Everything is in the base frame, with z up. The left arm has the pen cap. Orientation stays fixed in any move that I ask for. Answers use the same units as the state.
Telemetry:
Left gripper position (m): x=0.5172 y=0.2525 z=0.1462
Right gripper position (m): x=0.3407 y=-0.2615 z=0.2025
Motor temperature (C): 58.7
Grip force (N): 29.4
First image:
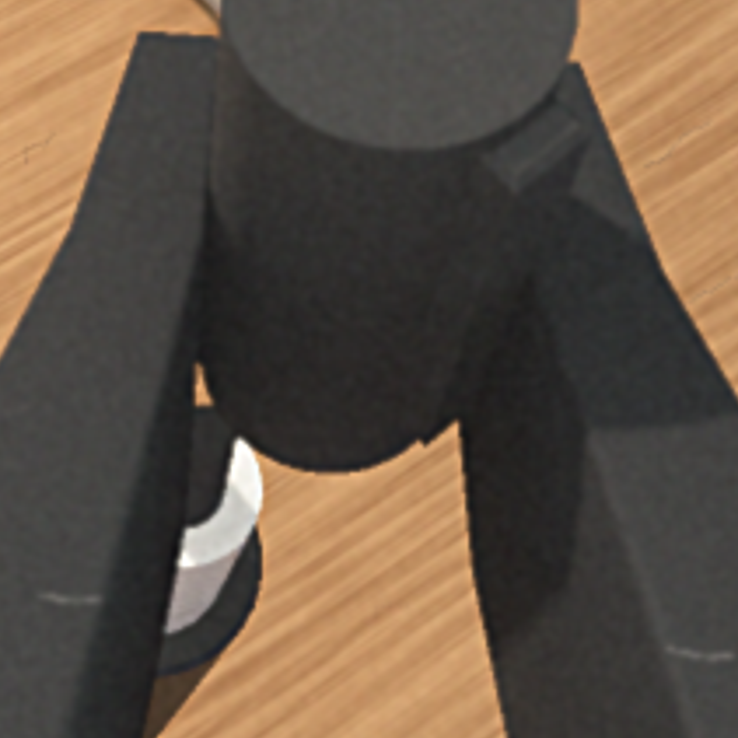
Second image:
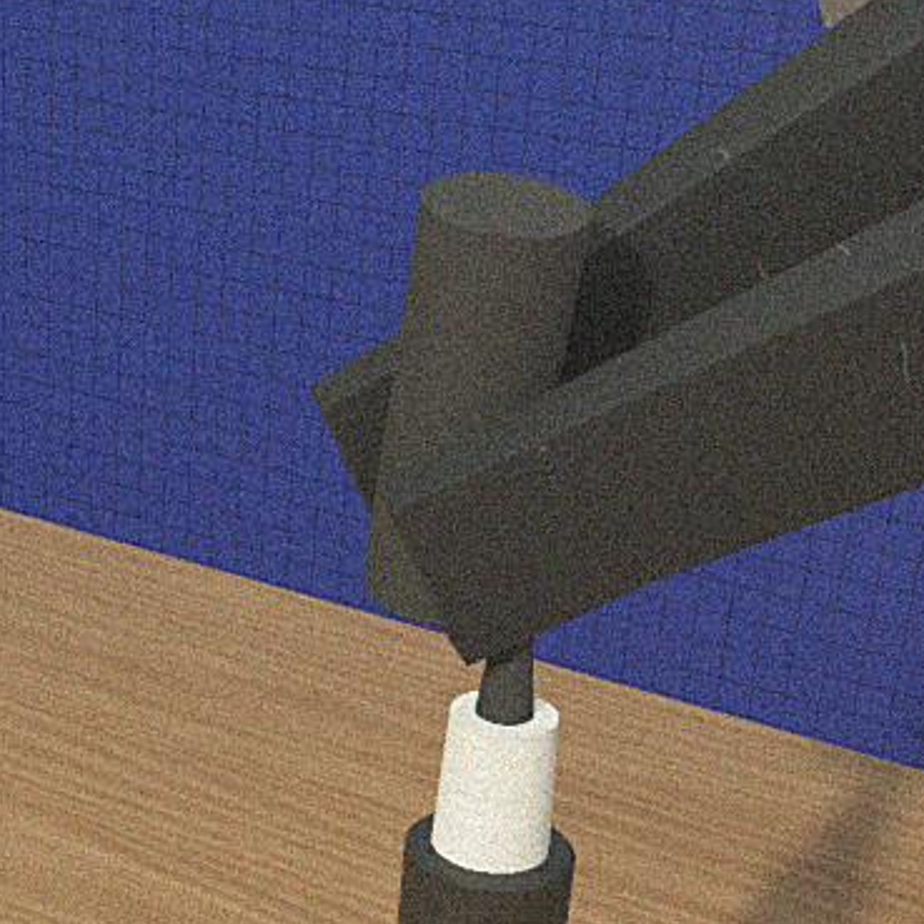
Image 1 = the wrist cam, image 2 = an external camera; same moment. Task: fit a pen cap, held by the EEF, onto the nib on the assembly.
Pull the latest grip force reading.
29.4 N
